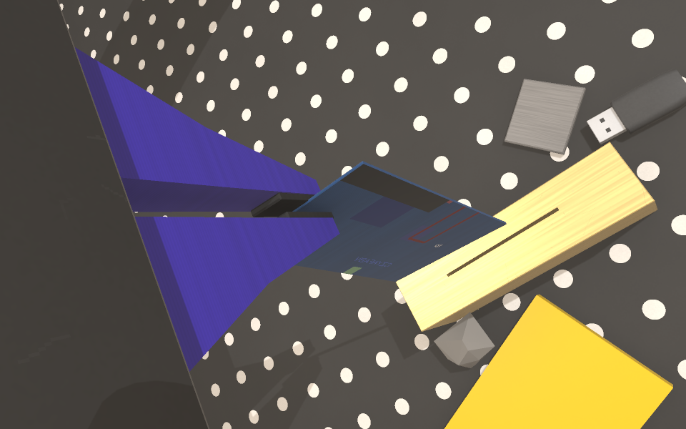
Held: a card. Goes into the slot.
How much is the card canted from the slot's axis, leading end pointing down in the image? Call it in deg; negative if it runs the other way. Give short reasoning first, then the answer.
Leading end at [447, 254]
50 mm back along its center line: [370, 233]
If it were straight, that would be at [389, 253]
The difference has a component of 19.4 px up in the image
At about 3.08 px/mm, that's 19.4 / 3.08 = 6.3 mm
Its back end leans asin(6.3 / 50) = 7° that way, so its leading end points down in the image
So: 7

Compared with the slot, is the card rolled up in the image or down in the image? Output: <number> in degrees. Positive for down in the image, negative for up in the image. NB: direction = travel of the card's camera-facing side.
6

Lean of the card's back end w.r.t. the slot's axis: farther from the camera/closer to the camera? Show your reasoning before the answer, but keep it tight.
If it were straight, the card would be seen about 21° from end-on
It's seen about 31° from end-on
Its back end leans 31 - 21 = 10° farther from the camera, so its leading end points closer to the camera
So: Farther

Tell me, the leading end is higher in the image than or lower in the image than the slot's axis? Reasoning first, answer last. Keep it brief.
Leading end at [447, 254], slot at [499, 244]
Gap along the axis ≈ 21.2 mm
Pushed straight in, it lands at [465, 254]
Its miss has a component of 11.3 px down in the image
Scale that way ≈ 2.33 px/mm
Offset = 11.3 / 2.33 = 4.8 mm
So: Lower

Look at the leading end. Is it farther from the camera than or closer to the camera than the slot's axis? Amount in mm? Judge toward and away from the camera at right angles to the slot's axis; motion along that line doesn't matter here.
14.9 mm farther

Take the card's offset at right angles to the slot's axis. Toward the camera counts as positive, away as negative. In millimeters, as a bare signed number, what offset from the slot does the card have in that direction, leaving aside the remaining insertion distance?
-14.9

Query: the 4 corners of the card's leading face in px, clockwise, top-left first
[397, 278], [502, 223], [503, 225], [398, 280]

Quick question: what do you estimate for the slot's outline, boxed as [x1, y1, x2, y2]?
[448, 208, 557, 276]

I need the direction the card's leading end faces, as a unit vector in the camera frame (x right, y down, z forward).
[0.66, 0.19, 0.73]

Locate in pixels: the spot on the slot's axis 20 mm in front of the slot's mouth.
[485, 243]
